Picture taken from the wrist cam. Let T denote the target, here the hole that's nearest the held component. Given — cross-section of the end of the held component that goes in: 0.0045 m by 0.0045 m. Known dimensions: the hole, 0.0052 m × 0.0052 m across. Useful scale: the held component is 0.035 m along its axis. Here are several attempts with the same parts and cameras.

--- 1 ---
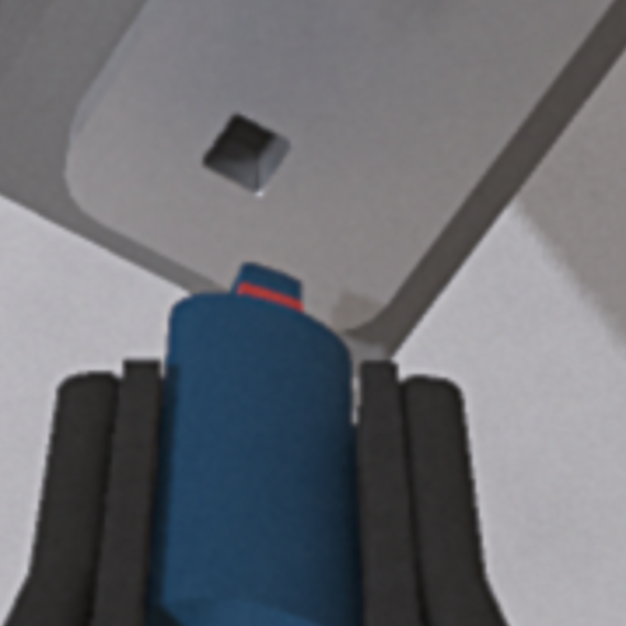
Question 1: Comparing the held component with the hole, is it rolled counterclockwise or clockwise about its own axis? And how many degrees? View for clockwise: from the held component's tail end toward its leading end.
10 degrees counterclockwise
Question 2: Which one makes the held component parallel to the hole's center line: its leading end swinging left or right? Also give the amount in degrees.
0 degrees
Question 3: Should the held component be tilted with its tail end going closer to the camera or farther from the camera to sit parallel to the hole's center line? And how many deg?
0 degrees
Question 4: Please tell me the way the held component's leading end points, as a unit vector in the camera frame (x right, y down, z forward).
[0.00, -0.36, 0.93]

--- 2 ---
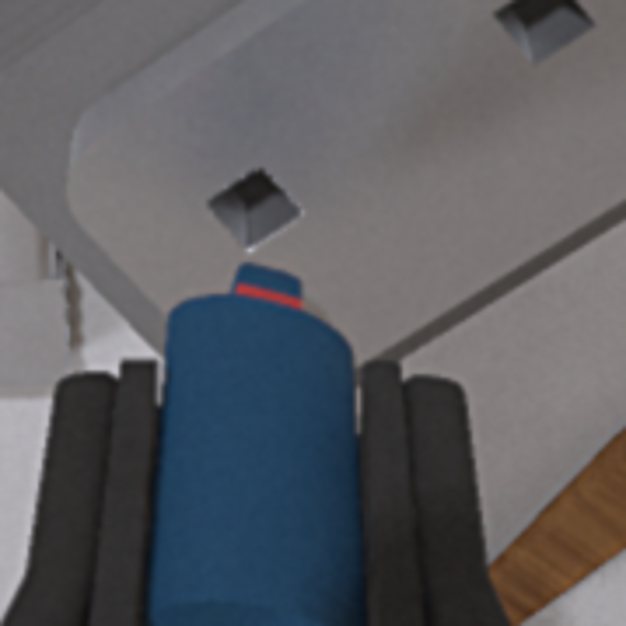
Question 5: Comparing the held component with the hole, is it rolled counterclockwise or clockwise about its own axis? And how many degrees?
36 degrees counterclockwise
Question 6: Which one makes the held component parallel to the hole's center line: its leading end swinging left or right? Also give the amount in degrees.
1 degree left
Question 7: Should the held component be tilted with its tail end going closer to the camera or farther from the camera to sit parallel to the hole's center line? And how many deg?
1 degree farther
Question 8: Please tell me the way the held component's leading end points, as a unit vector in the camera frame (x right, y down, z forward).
[0.00, -0.36, 0.93]

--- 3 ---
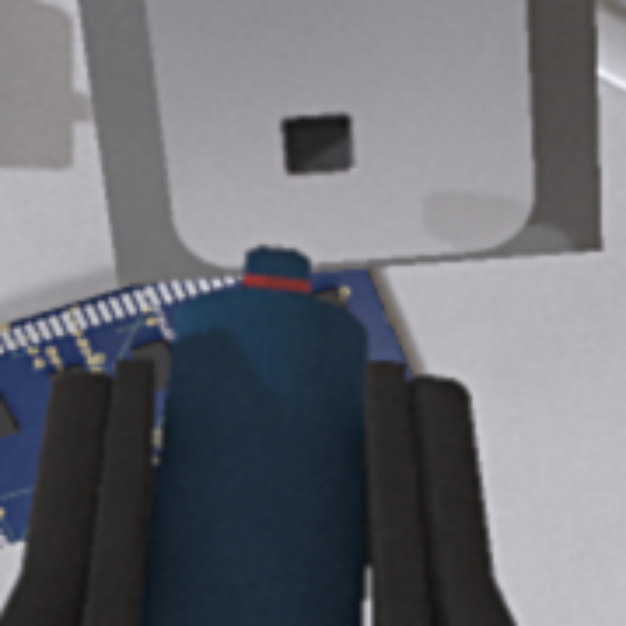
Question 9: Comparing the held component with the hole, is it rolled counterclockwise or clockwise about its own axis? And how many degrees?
11 degrees clockwise
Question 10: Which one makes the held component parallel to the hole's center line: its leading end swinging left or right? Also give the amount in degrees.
3 degrees left
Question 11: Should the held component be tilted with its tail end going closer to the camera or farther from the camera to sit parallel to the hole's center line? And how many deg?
3 degrees closer
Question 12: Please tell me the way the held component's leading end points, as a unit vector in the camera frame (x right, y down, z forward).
[0.04, -0.46, 0.89]

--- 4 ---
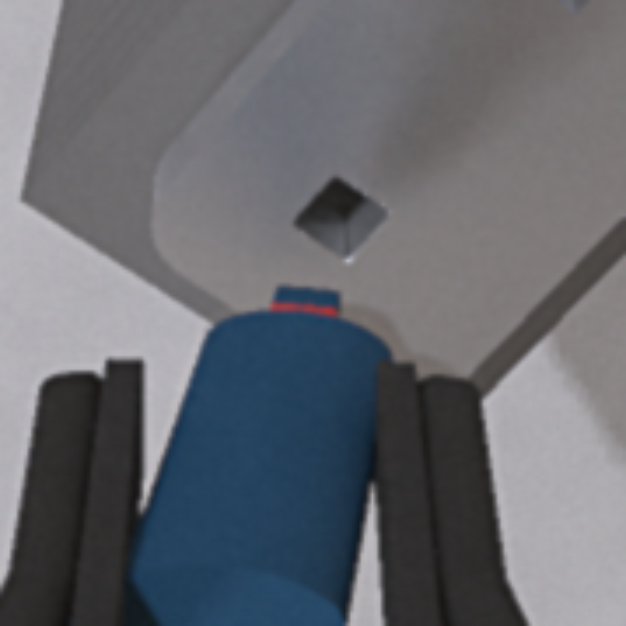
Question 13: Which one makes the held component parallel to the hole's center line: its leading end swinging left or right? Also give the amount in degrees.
8 degrees left
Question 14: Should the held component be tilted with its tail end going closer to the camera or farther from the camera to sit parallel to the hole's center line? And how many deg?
7 degrees farther
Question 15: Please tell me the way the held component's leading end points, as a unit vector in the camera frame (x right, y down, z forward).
[0.14, -0.25, 0.96]

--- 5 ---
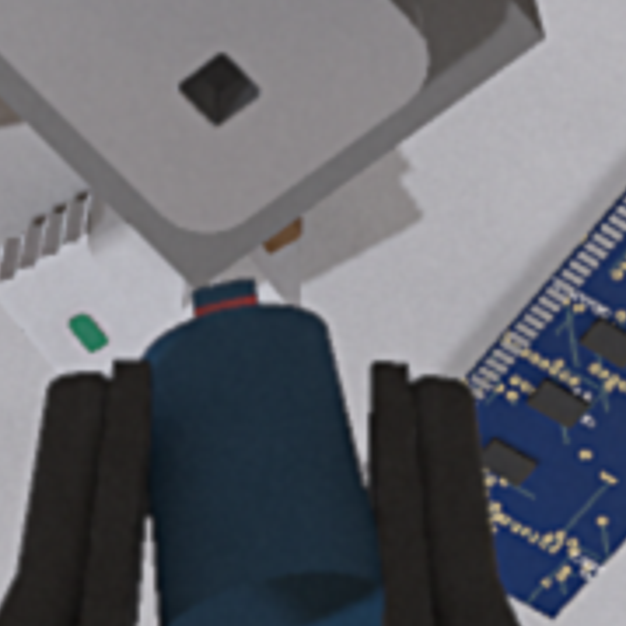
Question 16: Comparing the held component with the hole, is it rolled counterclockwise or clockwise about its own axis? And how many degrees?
30 degrees clockwise
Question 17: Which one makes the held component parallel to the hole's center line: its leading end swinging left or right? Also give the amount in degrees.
6 degrees right
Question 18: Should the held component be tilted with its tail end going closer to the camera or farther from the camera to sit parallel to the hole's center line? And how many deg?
5 degrees farther
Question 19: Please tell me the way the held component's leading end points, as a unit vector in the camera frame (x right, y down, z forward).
[-0.10, -0.28, 0.96]

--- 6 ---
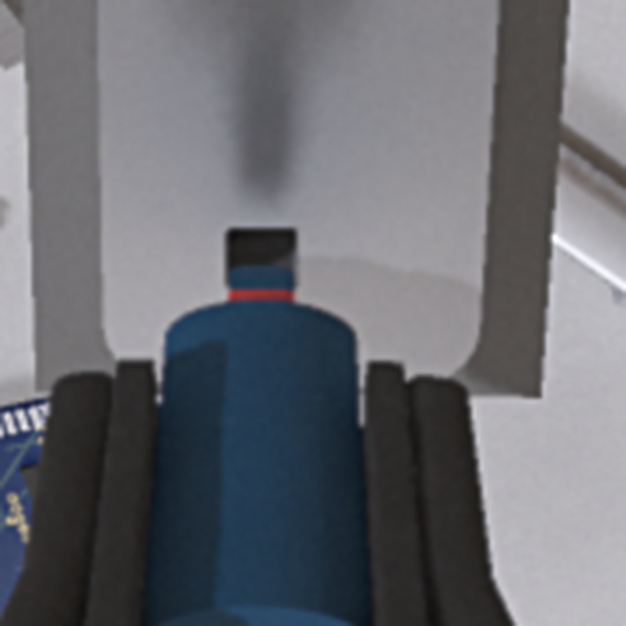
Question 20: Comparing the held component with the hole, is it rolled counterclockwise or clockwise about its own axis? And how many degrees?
0 degrees
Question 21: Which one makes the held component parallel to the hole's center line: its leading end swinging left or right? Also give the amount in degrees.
0 degrees
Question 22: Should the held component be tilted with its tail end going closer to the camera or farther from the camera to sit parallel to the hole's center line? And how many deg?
0 degrees
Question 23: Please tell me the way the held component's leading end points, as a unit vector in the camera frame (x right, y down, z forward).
[0.00, -0.36, 0.93]

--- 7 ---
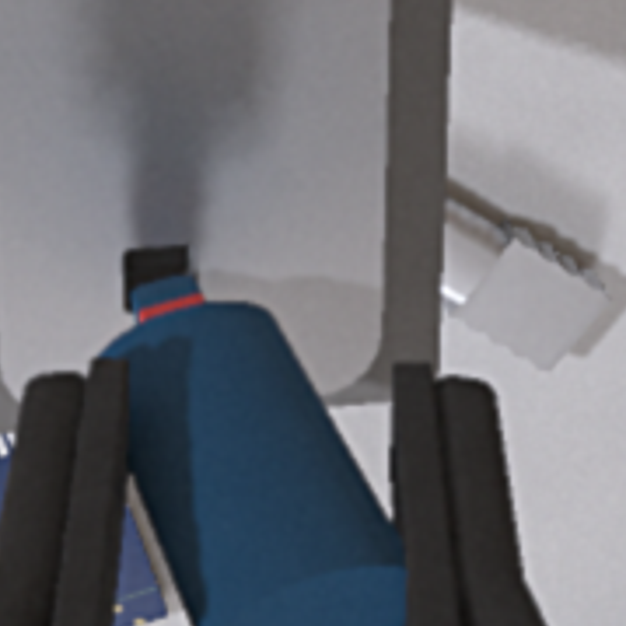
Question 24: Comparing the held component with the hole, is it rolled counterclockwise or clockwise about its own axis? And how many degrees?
7 degrees counterclockwise
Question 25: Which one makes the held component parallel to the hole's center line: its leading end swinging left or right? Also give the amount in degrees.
10 degrees right
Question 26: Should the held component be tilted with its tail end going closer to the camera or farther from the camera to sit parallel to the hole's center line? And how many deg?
1 degree farther
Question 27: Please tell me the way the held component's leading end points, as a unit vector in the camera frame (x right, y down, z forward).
[-0.30, -0.29, 0.91]

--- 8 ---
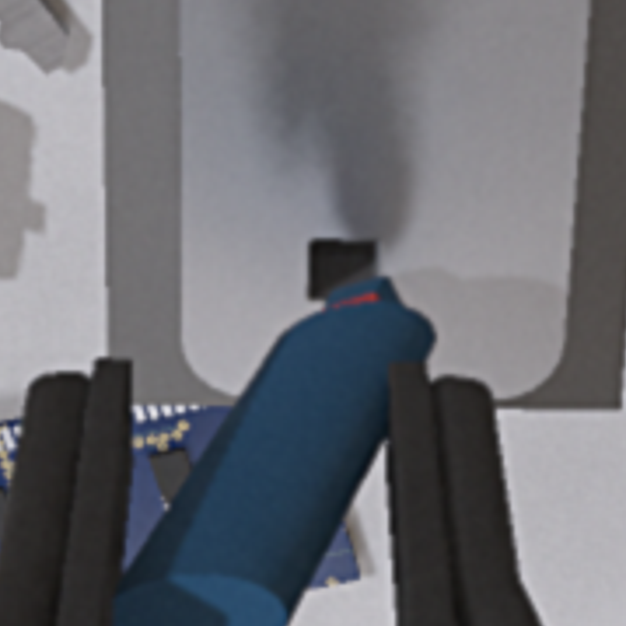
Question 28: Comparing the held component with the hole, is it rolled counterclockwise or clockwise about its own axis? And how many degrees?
30 degrees counterclockwise
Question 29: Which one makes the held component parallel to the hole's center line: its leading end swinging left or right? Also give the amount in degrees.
20 degrees left
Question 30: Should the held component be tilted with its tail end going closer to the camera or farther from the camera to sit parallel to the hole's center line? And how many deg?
3 degrees farther
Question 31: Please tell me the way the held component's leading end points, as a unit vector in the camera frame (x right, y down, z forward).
[0.35, -0.31, 0.89]
